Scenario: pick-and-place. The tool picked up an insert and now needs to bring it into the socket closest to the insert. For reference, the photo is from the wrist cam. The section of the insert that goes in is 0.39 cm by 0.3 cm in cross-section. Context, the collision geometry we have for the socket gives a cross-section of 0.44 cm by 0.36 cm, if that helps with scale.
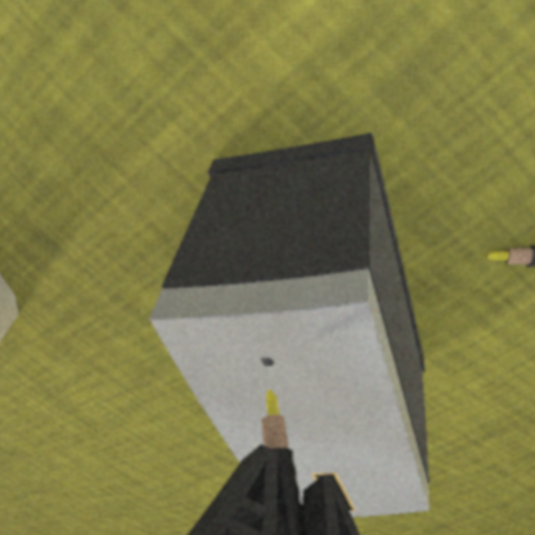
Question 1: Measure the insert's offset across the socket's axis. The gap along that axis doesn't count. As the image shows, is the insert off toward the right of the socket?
Yes

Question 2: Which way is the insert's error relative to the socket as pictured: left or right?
Right

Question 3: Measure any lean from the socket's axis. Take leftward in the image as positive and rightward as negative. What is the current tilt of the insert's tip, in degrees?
16°

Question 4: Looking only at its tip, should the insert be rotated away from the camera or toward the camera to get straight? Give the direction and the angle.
Away from the camera, 10°
